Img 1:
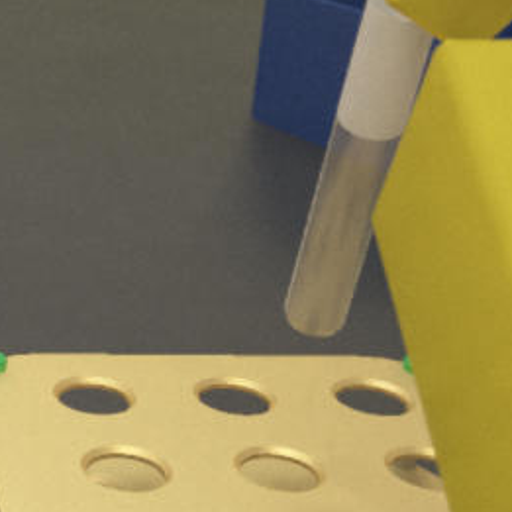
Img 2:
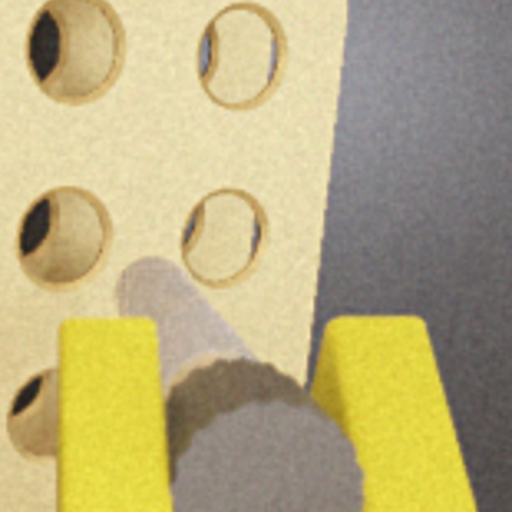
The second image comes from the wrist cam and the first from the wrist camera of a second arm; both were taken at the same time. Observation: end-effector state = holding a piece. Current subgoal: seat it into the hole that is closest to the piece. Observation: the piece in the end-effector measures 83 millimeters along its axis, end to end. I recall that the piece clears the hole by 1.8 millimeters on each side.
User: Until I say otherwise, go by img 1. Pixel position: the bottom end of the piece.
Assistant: [313, 317]
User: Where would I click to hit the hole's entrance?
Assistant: [279, 468]
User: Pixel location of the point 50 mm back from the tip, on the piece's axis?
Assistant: [385, 69]
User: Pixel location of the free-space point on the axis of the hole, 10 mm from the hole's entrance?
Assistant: [287, 414]
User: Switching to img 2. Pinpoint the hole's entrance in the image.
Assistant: [65, 240]
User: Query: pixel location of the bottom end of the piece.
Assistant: [151, 293]
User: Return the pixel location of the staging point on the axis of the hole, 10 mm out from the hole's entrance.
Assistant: [93, 252]
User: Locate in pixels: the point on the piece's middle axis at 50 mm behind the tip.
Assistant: [201, 380]
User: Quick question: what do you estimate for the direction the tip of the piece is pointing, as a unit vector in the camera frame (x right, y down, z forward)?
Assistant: [0.00, -0.24, 0.97]
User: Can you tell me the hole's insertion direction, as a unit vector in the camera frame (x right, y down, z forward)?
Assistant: [-0.37, -0.28, 0.89]
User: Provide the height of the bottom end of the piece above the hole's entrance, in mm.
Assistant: 27.4 mm
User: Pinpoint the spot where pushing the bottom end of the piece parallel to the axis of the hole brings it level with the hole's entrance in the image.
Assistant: [66, 255]
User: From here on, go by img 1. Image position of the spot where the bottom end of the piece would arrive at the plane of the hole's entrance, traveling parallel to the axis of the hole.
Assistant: [291, 467]
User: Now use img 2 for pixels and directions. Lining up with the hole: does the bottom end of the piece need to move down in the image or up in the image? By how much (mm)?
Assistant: Up, 1.9 mm
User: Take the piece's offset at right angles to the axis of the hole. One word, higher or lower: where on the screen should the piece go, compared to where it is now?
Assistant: higher
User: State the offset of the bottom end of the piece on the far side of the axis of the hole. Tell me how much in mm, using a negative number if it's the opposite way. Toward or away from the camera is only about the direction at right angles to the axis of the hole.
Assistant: 1.1
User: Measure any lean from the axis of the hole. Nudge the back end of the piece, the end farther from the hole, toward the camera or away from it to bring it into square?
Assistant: Away from it
